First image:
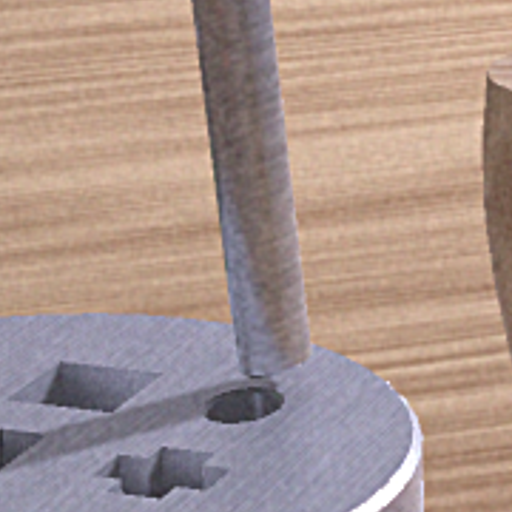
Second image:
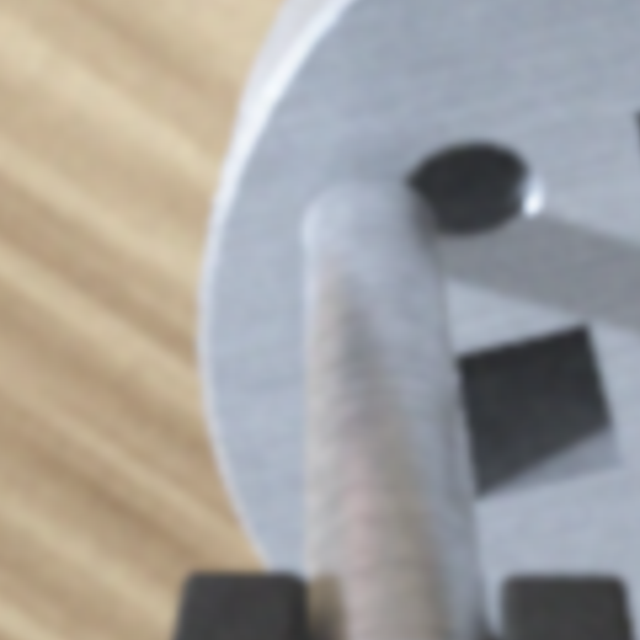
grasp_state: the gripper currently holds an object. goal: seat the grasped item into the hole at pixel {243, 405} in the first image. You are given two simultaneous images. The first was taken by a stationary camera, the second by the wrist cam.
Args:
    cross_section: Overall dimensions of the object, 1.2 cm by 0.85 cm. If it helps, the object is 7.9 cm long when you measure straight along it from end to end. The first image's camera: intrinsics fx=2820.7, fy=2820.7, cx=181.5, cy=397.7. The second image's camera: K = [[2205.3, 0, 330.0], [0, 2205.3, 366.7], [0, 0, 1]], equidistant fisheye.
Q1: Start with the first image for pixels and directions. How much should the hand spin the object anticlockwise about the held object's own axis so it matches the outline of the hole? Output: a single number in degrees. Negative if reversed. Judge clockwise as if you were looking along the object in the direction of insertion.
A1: 15

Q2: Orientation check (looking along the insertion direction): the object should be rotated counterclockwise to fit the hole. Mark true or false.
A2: True

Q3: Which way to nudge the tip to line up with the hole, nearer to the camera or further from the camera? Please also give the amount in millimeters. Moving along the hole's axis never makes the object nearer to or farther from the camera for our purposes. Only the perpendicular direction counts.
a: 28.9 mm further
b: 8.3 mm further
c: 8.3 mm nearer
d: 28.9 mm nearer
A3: c

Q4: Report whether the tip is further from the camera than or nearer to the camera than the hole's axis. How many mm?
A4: further, 8.3 mm

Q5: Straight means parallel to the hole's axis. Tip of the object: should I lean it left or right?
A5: Left.
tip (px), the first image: [275, 364]
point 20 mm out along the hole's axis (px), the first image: [236, 260]
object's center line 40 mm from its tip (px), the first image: [240, 74]
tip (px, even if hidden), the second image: [369, 220]
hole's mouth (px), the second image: [469, 193]
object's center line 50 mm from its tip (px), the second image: [390, 481]
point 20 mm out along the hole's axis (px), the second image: [475, 265]
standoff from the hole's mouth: 2.5 mm
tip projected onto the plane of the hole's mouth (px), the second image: [370, 211]
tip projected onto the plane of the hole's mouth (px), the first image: [276, 381]
